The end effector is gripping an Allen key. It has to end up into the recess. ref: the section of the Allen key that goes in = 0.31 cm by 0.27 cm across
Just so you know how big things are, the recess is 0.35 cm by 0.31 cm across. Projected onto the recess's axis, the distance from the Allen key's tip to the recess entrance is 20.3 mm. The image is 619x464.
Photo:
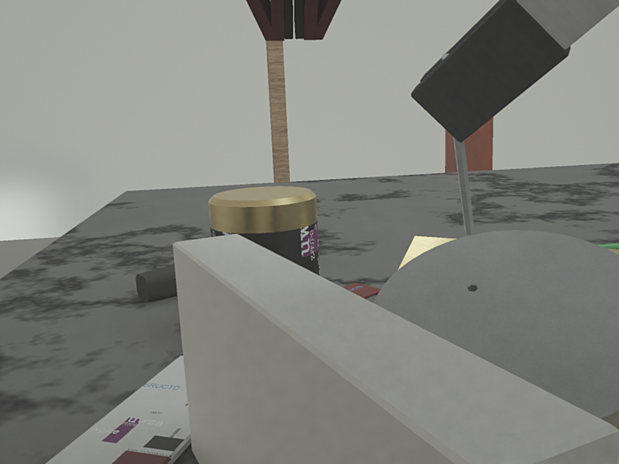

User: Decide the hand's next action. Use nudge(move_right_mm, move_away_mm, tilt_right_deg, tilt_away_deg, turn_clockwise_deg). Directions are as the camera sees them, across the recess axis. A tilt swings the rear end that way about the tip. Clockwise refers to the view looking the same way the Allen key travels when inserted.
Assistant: nudge(-1.3, -3.2, 0, 0, 0)
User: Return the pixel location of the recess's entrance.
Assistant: (472, 287)
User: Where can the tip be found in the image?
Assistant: (469, 232)
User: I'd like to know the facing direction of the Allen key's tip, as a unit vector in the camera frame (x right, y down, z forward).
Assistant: [0.24, 0.80, 0.55]
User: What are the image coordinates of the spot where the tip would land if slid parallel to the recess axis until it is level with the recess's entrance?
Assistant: (475, 281)
